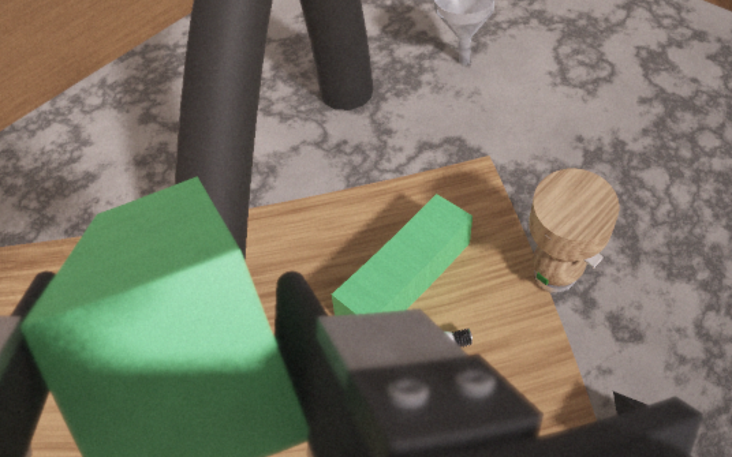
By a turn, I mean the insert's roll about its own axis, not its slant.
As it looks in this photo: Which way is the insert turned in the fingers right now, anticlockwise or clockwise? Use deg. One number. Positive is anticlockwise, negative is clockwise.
21
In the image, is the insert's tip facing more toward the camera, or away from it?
away
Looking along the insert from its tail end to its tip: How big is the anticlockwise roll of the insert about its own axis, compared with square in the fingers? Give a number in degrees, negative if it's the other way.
21
